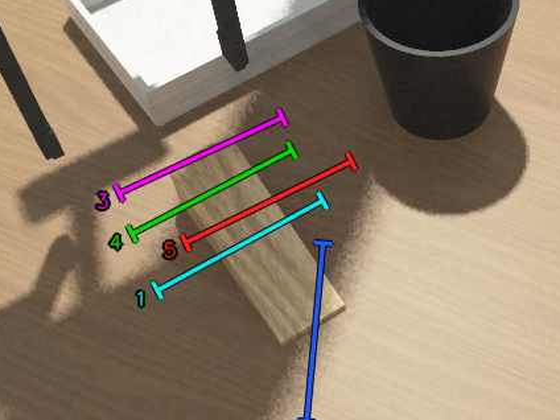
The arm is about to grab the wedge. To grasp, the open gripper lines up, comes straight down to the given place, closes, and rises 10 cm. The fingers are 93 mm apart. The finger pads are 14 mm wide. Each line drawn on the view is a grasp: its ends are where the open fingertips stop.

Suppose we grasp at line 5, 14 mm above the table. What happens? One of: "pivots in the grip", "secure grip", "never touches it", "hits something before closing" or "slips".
secure grip
